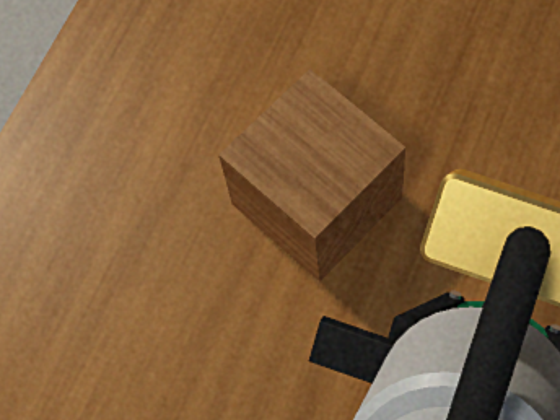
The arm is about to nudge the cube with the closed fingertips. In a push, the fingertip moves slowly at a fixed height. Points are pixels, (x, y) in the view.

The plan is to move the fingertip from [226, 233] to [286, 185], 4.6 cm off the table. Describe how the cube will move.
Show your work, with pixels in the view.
In the view, it goes mostly right.
The center of mass is at [315, 177]. Projected to the push's height, it's at [313, 163].
The push's line passes through the center of mass.
Pushing right, through the center of mass, slides it with almost no turn.
Answer: It slides along with almost no turn.
